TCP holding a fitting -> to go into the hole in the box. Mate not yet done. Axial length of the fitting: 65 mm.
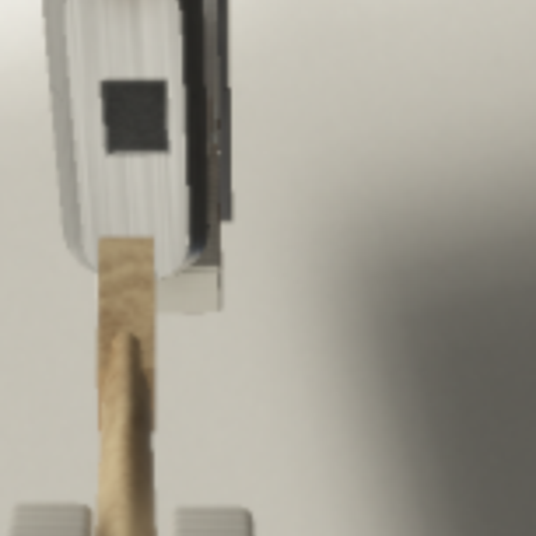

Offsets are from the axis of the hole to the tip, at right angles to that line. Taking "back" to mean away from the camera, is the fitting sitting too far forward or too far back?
too far forward
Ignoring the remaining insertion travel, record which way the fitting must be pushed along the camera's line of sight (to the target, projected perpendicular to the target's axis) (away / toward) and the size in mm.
Away, 1.6 mm
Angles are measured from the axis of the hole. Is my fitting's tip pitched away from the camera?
No.
